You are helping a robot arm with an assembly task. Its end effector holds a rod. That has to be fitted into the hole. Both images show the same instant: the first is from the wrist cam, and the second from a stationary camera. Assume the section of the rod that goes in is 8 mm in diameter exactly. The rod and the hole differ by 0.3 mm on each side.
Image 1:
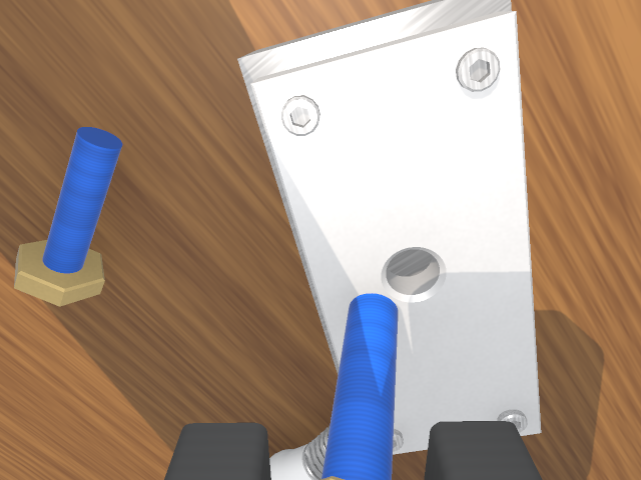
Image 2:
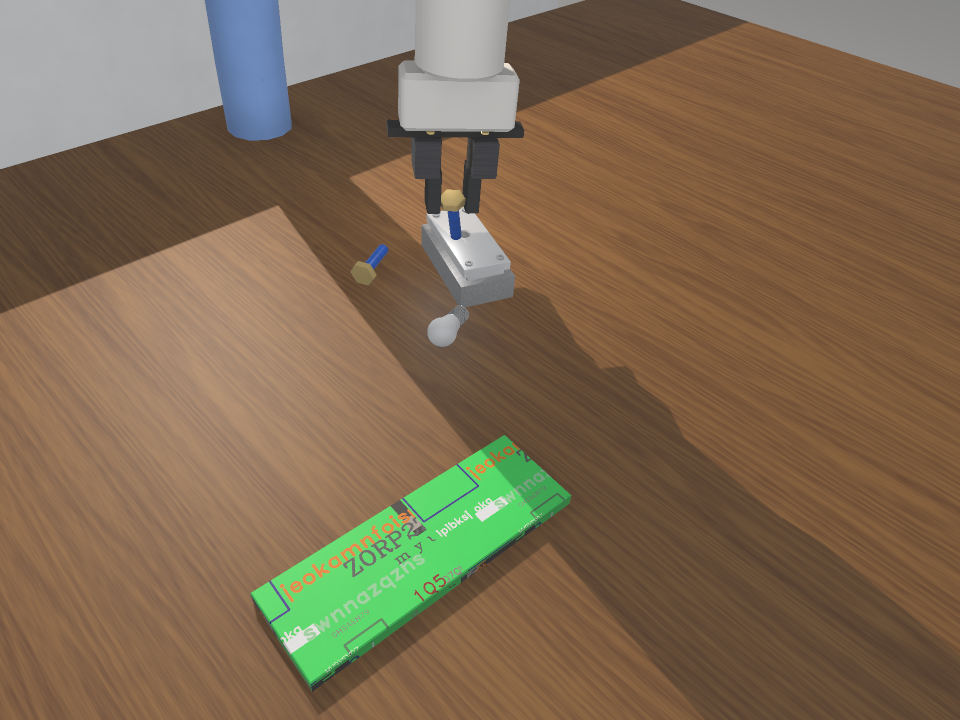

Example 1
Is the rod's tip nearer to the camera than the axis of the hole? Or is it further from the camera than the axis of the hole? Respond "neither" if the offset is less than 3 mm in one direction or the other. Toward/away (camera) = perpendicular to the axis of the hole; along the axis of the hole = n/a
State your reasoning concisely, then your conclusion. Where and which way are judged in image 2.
Image 2: tip at (456, 236), hole at (463, 233)
Image 1: tip at (373, 311), hole at (413, 275)
Let g be the gap along the axis, d the offset away from image 2's camera, and s the offset to the right in image 2
s ≈ -5.4 mm
In image 2 it looks -1.8 mm out along the axis: 0.84 g + 0.55 d = -1.8
In image 1 it looks 3.9 mm out along the axis: 0.54 g - 0.75 d + 0.39 s = 3.9
Solving: g = 2.1 mm, d = -6.5 mm
=> nearer
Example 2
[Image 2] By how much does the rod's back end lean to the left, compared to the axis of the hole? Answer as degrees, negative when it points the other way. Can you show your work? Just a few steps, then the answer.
Tip at (456, 236)
30 mm back along its center line: (452, 204)
If it were straight, that would be at (457, 198)
The difference has a component of 4.7 px to the left
At about 1.47 px/mm, that's 4.7 / 1.47 = 3.2 mm
Its back end leans asin(3.2 / 30) = 6° that way, so its tip points to the right
=> 6
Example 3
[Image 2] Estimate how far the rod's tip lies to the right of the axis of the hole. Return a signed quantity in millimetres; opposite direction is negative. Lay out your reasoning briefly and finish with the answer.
Tip at (456, 236), hole at (463, 233)
Gap along the axis ≈ 2.1 mm
Pushed straight in, it lands at (456, 238)
Its miss has a component of 7.6 px to the left
Scale that way ≈ 1.4 px/mm
Offset = 7.6 / 1.4 = 5.4 mm
=> -5.4
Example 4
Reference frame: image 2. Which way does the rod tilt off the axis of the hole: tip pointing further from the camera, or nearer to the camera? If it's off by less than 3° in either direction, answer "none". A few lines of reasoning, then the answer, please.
Tip at (456, 236)
30 mm back along its center line: (452, 204)
If it were straight, that would be at (457, 198)
The difference has a component of 4.6 px nearer to the camera
At about 0.77 px/mm, that's 4.6 / 0.77 = 6.0 mm
Its back end leans asin(6.0 / 30) = 12° that way, so its tip points further from the camera
=> further
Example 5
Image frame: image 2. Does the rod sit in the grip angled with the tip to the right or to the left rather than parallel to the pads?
right
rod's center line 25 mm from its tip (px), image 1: (358, 463)
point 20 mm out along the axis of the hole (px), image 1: (438, 361)
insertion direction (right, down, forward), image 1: [0.03, -0.45, 0.89]
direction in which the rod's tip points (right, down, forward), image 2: [0.06, 0.58, 0.82]
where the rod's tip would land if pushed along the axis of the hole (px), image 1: (372, 303)
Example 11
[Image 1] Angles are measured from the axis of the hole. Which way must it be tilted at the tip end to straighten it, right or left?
left
